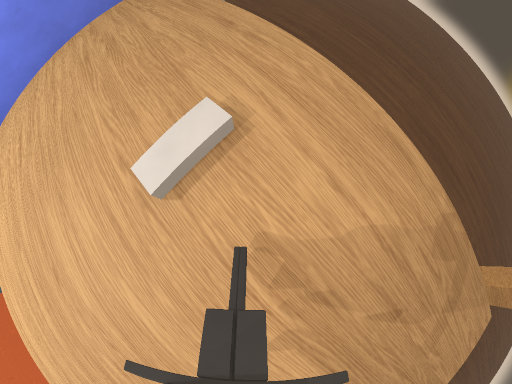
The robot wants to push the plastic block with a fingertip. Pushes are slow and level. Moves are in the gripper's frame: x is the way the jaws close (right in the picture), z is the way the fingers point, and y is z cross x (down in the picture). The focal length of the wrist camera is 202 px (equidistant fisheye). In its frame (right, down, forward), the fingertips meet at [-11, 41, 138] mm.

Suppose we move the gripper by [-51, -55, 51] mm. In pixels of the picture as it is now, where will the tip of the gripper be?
[178, 152]

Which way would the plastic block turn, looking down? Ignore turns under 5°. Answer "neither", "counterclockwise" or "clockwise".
clockwise
